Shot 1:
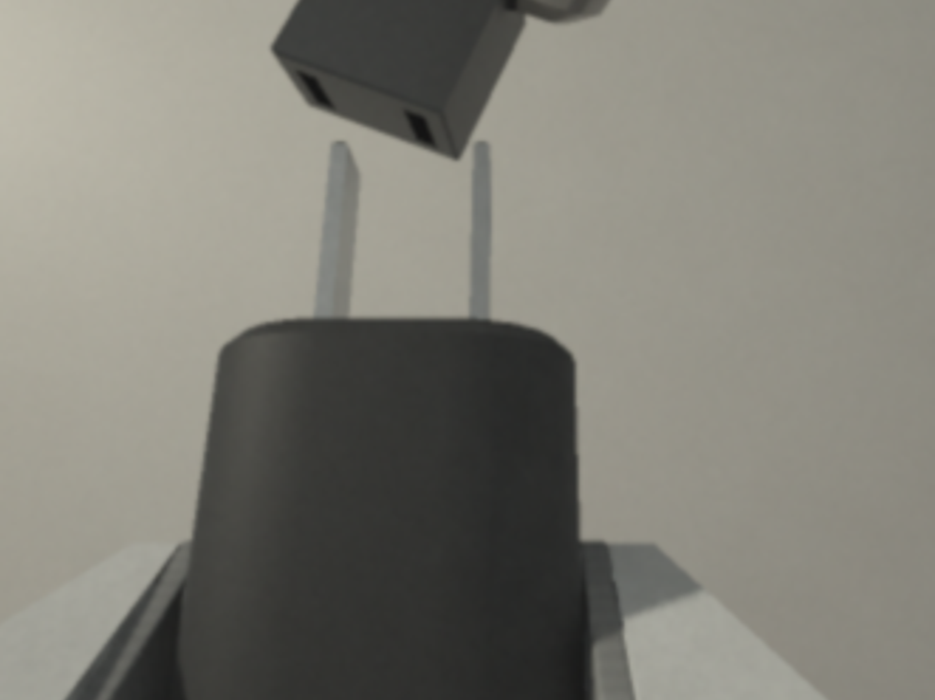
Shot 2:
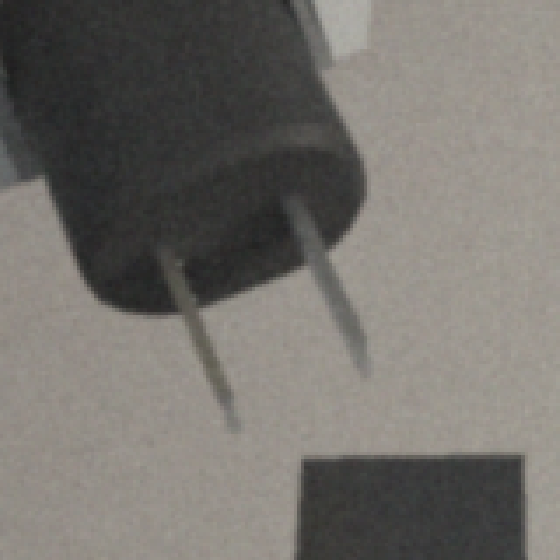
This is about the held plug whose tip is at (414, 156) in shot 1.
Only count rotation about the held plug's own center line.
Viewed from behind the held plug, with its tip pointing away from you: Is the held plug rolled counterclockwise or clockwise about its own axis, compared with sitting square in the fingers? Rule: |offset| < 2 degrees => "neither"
neither

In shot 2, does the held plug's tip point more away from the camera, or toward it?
toward
